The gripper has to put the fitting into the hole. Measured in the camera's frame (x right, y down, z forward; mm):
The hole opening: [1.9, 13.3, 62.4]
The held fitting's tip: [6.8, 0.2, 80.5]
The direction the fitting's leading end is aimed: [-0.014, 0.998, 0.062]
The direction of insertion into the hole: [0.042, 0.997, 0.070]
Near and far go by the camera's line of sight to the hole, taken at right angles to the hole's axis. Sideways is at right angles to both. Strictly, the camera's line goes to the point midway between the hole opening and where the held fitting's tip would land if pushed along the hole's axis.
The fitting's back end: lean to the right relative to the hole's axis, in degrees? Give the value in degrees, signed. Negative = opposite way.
3
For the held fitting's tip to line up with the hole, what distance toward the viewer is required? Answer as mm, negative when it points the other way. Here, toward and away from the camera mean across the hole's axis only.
19.3
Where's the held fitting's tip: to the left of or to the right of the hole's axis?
Right
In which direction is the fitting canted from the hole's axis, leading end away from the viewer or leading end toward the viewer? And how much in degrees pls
Toward, 1°
